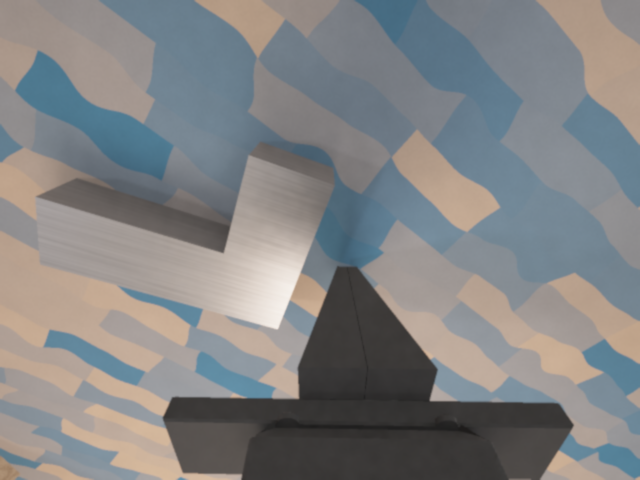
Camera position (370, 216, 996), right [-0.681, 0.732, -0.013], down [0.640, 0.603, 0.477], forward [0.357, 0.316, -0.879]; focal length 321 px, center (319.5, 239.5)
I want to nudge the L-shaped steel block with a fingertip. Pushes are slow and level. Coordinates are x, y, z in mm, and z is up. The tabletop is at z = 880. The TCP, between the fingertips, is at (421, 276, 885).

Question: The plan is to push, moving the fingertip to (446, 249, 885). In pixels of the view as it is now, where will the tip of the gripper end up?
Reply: (260, 278)

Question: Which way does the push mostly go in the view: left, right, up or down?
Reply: left

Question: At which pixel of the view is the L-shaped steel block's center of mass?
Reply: (207, 243)

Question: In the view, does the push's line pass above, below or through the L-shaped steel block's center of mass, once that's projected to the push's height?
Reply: Below it

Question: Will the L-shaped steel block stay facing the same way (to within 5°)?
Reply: No

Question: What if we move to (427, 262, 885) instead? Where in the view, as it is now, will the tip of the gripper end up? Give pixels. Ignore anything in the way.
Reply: (311, 267)
